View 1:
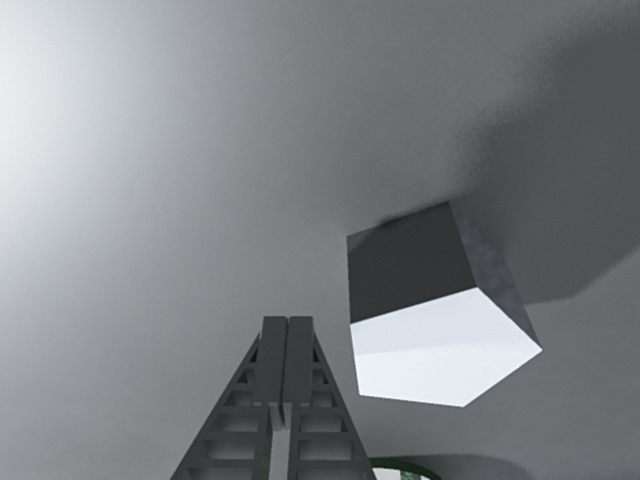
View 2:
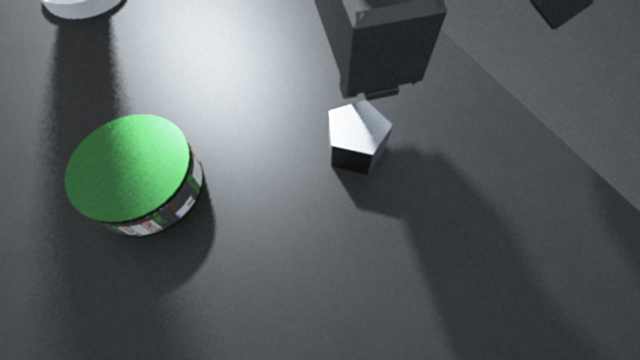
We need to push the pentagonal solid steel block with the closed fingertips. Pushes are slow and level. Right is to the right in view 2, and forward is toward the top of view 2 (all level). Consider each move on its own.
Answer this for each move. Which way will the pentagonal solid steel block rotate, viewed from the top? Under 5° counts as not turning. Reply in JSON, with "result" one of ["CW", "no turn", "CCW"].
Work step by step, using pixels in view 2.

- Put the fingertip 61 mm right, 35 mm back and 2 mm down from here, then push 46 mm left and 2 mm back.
Center of mass: (356, 138)
Path: (429, 129) to (369, 132)
The line of the push goes through the center of mass.
That leaves almost no lever to turn it.
Answer: {"result": "no turn"}

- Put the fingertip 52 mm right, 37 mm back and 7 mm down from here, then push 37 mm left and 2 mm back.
Center of mass: (356, 138)
Path: (417, 134) to (369, 136)
Looking along the push, its line passes 1 mm left of the center of mass.
That leaves almost no lever to turn it.
Answer: {"result": "no turn"}
